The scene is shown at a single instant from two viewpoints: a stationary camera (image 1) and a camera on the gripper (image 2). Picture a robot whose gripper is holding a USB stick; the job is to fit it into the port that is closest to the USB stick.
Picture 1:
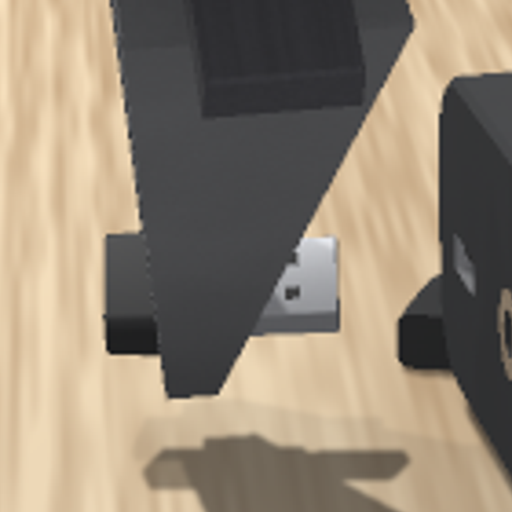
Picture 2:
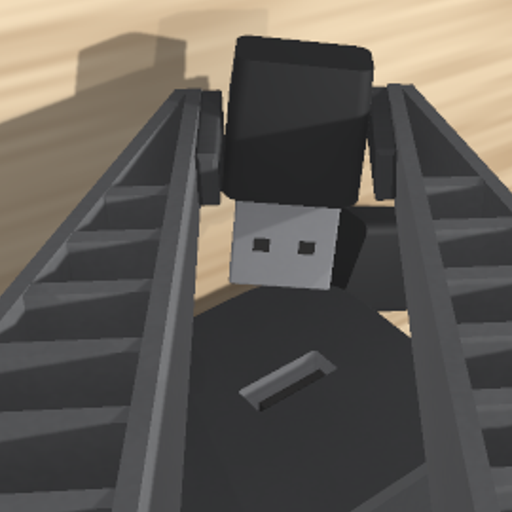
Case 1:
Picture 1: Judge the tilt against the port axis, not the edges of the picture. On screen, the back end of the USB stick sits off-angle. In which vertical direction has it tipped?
Up
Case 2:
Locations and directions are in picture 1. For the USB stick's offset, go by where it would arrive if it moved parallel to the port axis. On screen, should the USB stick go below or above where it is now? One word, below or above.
above
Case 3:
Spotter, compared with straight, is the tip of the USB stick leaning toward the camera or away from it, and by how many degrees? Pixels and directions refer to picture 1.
Toward the camera, 10°
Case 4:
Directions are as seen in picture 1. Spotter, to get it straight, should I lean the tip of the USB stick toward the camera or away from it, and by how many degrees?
Away from the camera, 10°
